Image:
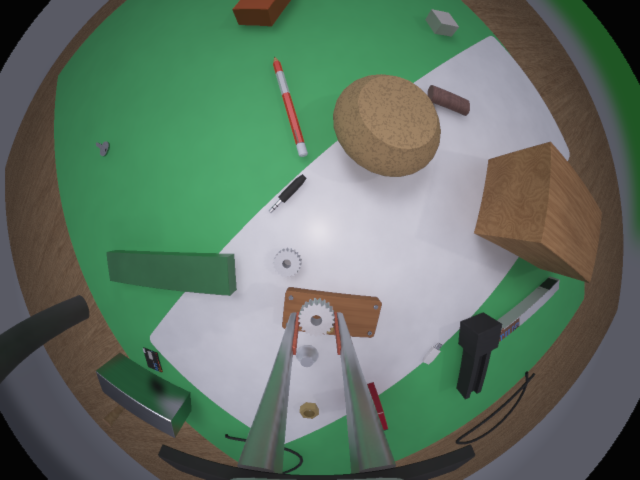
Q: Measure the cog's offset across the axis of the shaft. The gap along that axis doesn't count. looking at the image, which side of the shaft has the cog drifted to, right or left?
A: left

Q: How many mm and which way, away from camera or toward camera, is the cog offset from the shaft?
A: 17 mm toward the camera.

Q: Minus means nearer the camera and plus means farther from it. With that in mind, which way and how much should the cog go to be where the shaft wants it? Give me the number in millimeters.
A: +17 mm

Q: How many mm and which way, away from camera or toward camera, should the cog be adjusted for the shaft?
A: 17 mm away from the camera.
